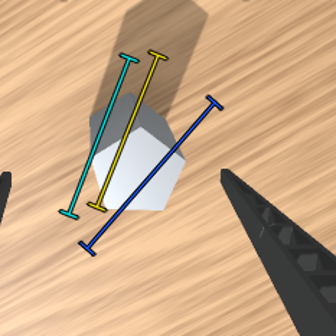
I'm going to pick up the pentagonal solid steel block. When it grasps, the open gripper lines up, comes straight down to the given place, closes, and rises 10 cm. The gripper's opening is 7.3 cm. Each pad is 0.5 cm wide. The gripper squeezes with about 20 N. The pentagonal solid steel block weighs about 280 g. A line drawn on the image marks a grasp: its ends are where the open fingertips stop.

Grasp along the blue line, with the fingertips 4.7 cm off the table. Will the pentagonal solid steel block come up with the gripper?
No
